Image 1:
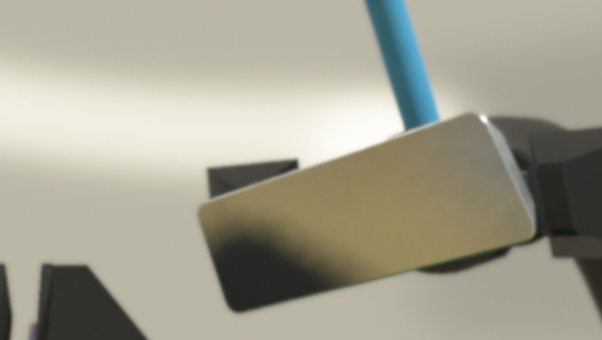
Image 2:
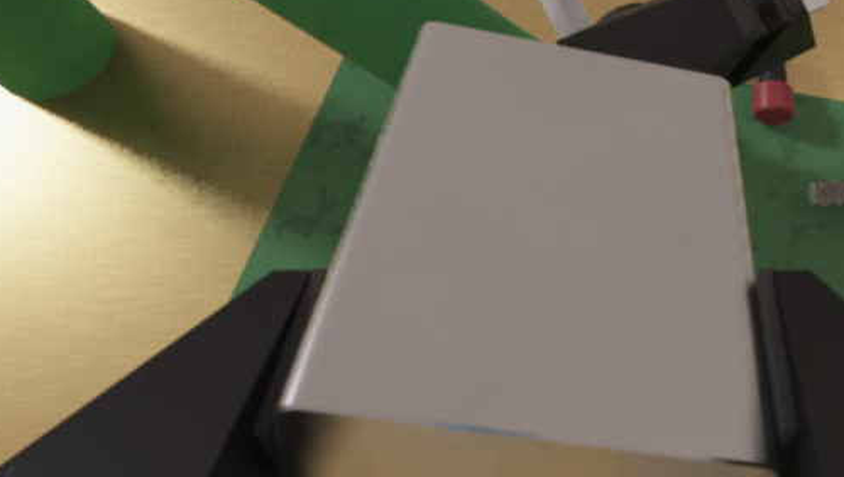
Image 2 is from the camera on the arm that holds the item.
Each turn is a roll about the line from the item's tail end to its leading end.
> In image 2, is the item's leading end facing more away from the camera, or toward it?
away
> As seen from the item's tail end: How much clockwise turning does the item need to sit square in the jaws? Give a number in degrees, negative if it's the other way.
-13
